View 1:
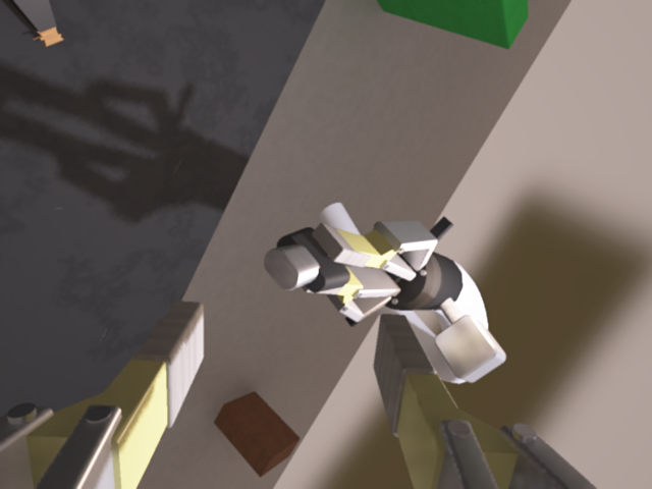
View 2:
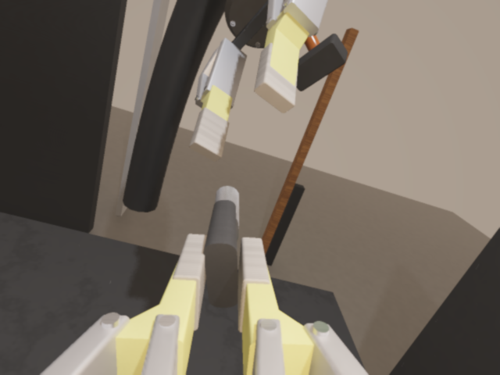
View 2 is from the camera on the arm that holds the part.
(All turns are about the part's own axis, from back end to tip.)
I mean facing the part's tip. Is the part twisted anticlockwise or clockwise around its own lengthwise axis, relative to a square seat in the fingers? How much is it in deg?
5.5 degrees clockwise
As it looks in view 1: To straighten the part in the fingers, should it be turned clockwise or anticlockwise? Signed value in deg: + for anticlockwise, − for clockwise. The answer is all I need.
5.5
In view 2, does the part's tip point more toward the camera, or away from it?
Away
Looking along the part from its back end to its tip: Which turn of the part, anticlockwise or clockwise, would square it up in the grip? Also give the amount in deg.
5.5 degrees clockwise
